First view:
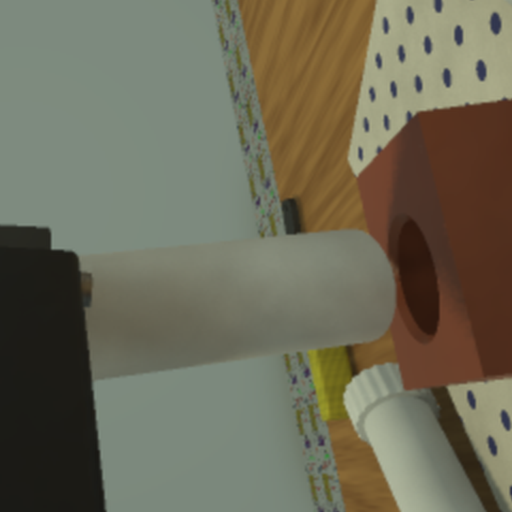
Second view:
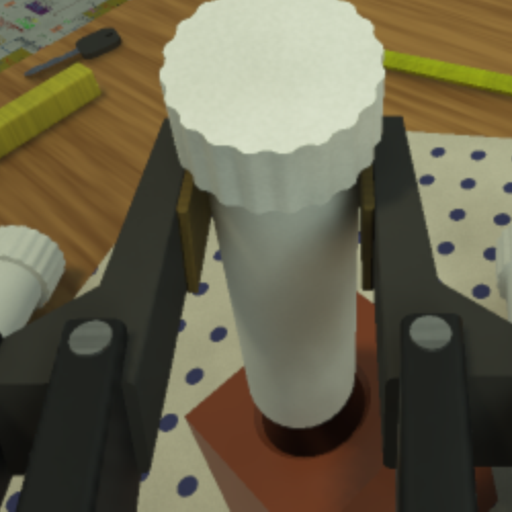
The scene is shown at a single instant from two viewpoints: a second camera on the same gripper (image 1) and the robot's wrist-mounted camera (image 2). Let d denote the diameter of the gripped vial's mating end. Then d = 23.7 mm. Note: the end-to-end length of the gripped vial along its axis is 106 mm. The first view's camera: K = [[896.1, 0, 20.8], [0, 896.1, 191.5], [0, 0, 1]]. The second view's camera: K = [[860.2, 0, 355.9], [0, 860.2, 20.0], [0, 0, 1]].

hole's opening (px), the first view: (411, 278)
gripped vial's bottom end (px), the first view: (361, 284)
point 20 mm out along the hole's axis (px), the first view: (315, 290)
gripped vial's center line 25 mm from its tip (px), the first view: (256, 297)
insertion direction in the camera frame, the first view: [0.99, -0.13, -0.06]
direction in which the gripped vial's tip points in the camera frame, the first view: [0.96, -0.07, 0.28]
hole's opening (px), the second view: (312, 402)
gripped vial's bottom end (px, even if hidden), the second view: (301, 373)
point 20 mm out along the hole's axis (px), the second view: (291, 344)
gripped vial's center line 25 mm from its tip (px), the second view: (297, 325)
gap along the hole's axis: 1.0 cm
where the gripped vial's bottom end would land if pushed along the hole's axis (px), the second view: (312, 402)
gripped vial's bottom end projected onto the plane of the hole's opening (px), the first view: (411, 278)
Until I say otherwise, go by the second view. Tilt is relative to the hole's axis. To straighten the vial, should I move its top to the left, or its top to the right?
Top to the left
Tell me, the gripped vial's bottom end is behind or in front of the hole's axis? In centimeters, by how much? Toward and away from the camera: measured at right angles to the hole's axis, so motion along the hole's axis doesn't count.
0.0 cm
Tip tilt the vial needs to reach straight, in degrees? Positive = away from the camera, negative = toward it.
-19°
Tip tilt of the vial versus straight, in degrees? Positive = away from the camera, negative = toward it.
+19°
